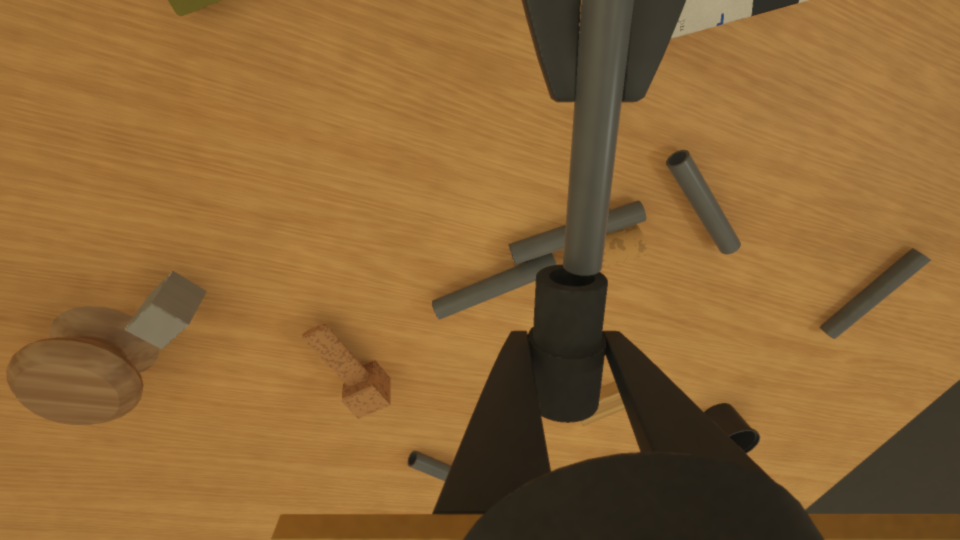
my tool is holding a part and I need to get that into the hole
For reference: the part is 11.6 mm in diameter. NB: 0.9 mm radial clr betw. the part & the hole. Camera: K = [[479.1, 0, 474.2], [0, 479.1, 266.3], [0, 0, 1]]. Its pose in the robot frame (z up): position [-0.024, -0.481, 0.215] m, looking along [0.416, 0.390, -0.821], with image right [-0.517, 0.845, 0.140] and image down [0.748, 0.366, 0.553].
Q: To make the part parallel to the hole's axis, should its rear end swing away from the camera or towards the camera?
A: Away

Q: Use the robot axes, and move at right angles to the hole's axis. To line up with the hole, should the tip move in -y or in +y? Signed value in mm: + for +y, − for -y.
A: -4

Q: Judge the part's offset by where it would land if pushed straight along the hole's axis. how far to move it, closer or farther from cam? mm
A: closer, 5 mm

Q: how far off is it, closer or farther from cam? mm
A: farther, 5 mm

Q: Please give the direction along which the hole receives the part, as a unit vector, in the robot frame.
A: [0.85, 0.49, 0.20]

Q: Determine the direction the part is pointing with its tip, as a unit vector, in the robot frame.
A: [0.84, 0.54, 0.07]

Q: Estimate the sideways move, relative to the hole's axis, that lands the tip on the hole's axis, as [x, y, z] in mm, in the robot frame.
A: [1.5, -4.0, 3.2]
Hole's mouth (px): (571, 277)
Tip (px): (582, 265)
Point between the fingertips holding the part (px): (596, 102)
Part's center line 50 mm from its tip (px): (598, 91)
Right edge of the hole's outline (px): (594, 279)
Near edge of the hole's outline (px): (570, 286)
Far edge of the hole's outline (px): (572, 268)
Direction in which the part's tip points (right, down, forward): [0.03, 0.87, 0.50]
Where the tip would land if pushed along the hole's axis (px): (581, 271)
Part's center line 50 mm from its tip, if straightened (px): (598, 88)
